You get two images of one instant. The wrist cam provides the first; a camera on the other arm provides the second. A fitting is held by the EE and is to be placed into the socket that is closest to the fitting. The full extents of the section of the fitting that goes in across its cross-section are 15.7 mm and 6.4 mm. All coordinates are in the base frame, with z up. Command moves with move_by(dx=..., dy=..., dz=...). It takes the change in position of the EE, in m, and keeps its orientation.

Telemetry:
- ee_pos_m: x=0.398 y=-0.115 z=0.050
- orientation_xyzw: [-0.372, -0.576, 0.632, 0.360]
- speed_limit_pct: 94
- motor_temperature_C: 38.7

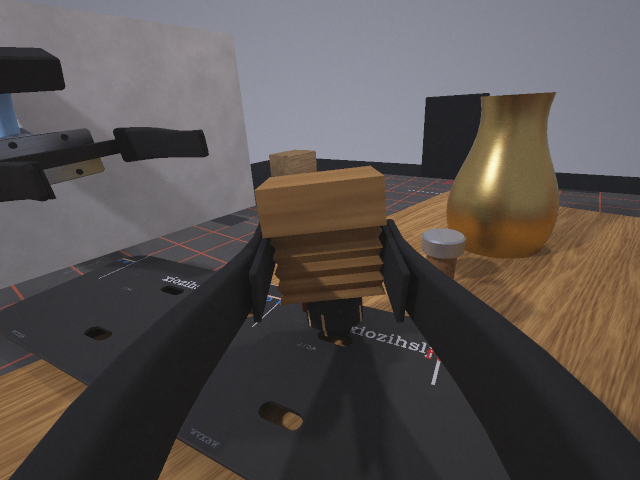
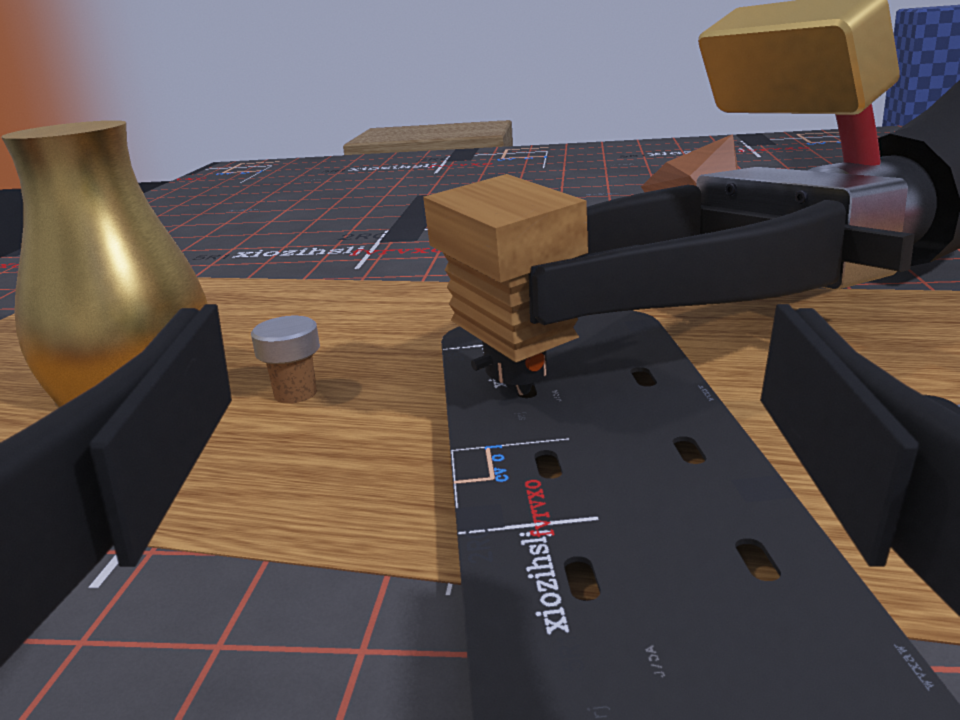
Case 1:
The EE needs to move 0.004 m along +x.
move_by(dx=0.004, dy=0.000, dz=0.000)
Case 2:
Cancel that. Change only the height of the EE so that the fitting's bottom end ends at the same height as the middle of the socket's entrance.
move_by(dx=0.000, dy=0.000, dz=-0.001)
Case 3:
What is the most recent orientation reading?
[-0.372, -0.576, 0.632, 0.360]
